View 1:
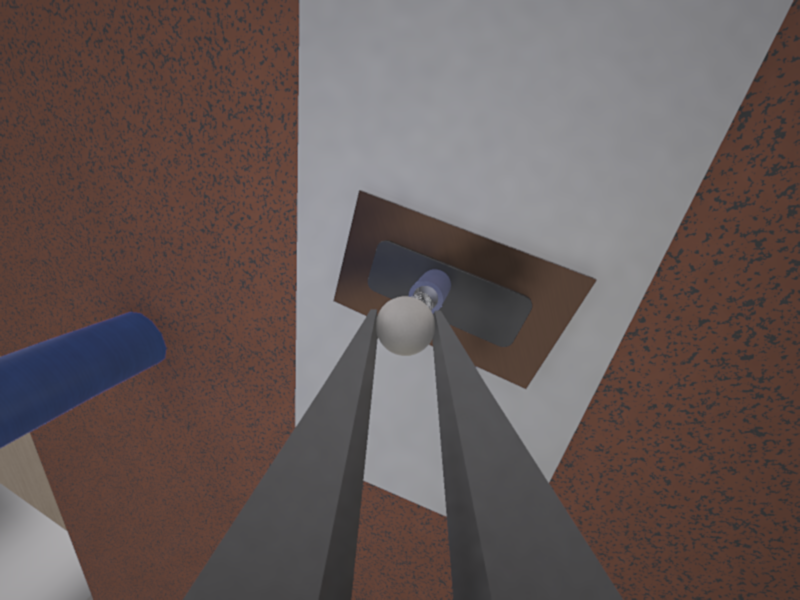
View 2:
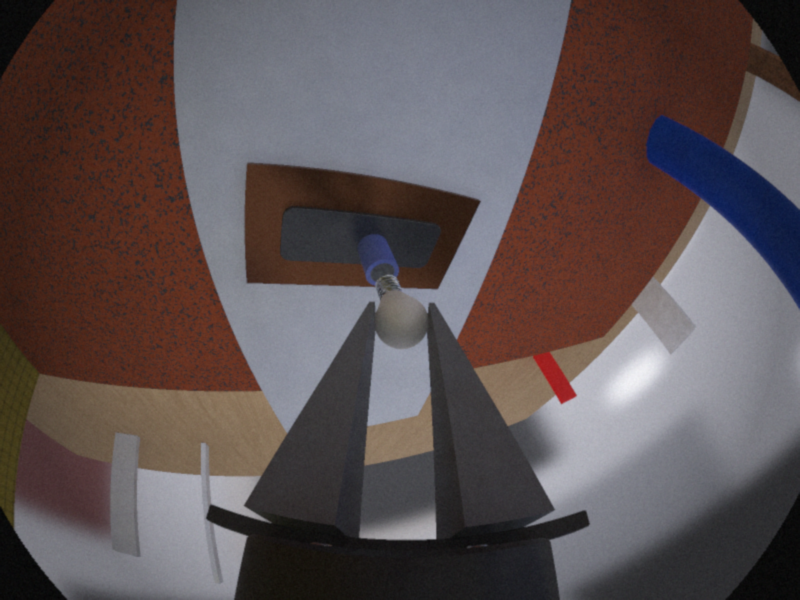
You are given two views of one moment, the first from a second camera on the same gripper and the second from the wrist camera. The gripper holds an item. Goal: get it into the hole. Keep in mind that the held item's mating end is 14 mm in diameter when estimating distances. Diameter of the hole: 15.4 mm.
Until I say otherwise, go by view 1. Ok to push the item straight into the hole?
Yes. It's lined up and straight, so slide it straight in.
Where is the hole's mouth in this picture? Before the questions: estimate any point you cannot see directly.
(425, 298)
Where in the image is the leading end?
(421, 303)
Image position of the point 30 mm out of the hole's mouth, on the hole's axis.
(411, 317)
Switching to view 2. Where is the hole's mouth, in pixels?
(382, 273)
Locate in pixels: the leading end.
(386, 283)
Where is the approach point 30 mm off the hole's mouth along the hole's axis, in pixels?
(396, 308)
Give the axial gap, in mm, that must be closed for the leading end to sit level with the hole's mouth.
9 mm
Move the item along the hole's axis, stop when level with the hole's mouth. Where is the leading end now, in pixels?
(382, 273)
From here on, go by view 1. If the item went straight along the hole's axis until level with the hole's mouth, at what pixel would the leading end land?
(425, 298)
